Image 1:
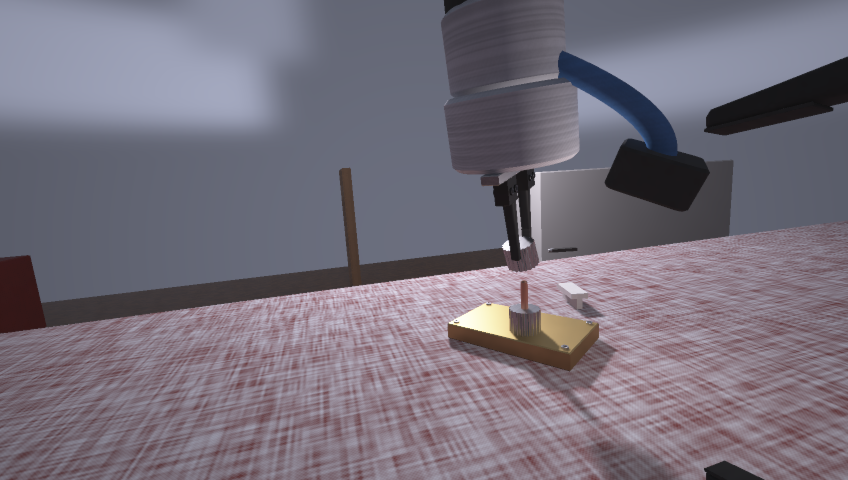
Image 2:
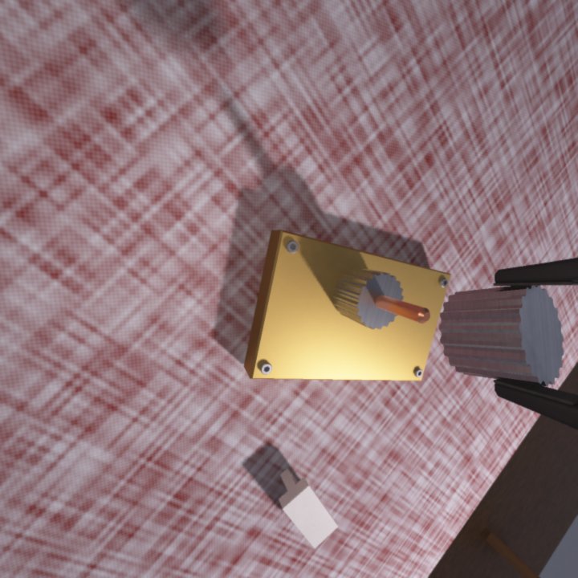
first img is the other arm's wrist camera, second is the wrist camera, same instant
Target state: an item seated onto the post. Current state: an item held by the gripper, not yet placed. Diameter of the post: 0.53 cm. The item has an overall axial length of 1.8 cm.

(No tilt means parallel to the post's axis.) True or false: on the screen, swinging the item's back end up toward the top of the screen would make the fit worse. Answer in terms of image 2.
True
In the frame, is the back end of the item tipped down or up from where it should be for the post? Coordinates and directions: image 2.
up
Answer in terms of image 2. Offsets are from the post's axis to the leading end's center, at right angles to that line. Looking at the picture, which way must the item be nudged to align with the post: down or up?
Up
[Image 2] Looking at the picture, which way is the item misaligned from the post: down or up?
Down
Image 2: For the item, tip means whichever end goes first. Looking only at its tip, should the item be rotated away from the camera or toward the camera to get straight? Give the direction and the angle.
Away from the camera, 2°
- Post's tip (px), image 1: (523, 280)
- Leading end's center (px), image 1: (523, 264)
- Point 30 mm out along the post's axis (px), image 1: (522, 241)
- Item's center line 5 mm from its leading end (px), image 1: (521, 258)
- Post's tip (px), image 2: (426, 316)
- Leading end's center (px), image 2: (463, 332)
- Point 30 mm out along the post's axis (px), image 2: (538, 353)
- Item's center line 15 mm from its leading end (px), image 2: (529, 333)
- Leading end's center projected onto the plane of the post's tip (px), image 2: (427, 319)
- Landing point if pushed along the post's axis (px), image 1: (523, 280)
